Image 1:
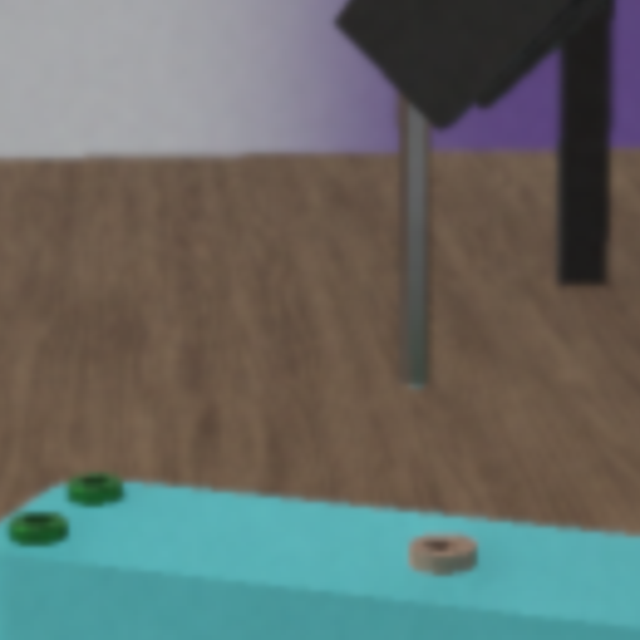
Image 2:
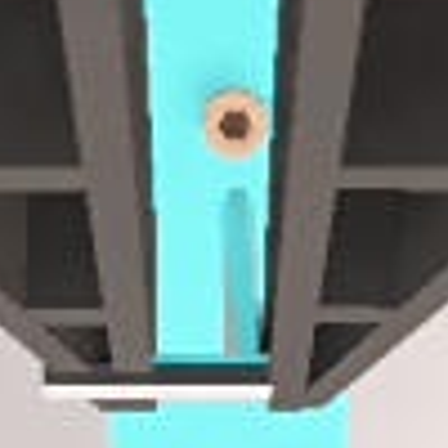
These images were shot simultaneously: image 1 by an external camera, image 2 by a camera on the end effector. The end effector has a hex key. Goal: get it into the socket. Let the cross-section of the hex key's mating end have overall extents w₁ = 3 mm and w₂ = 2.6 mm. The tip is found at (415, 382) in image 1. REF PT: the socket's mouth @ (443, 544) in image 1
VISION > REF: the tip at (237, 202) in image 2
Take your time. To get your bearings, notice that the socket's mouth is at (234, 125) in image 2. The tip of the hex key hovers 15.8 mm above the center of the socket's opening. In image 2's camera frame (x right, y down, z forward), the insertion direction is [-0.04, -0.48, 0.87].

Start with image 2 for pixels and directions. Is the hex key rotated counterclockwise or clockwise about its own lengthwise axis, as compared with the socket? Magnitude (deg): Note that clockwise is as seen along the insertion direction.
Unclear from this view: probably between 30° clockwise and 4° counterclockwise. I'd look again from closer, or from another side.
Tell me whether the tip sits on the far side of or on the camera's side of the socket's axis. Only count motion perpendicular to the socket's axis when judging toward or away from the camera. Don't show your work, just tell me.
Far side
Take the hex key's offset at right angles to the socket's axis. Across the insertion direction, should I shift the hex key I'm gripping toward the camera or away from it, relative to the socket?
I should shift it toward the camera.
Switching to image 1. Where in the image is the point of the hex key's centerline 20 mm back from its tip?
(414, 169)
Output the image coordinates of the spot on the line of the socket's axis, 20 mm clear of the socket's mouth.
(443, 340)
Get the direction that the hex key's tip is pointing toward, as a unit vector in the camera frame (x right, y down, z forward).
[-0.02, 0.95, 0.32]
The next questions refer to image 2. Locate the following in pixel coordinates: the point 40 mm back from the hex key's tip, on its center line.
(247, 374)
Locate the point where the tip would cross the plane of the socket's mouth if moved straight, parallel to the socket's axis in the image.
(235, 152)
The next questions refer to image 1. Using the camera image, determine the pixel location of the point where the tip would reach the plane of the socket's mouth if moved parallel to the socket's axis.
(416, 541)
